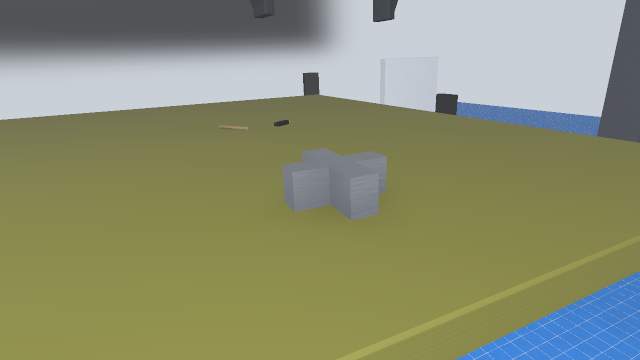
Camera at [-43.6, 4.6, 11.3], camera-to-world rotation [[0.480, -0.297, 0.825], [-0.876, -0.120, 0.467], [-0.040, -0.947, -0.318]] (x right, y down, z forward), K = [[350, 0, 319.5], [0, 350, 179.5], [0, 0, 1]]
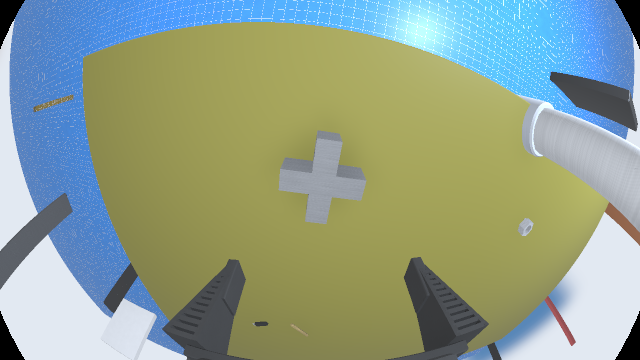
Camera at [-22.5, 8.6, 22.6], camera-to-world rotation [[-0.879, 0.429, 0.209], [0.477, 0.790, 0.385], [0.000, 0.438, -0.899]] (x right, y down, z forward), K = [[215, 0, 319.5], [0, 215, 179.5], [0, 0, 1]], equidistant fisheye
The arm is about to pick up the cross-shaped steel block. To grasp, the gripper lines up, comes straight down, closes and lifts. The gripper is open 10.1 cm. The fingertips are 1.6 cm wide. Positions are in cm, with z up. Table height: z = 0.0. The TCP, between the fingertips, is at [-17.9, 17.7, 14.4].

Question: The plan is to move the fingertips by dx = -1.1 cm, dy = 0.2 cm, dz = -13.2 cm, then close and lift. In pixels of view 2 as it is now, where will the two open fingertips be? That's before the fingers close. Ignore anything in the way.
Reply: [286, 174] and [377, 174]

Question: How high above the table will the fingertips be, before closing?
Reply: 1.3 cm

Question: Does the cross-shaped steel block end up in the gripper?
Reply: No.

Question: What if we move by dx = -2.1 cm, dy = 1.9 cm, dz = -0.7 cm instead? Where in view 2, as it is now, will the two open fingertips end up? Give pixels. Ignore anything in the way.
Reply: [288, 271] and [436, 262]

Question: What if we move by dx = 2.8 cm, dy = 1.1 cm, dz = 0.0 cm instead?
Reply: [225, 288] and [371, 292]
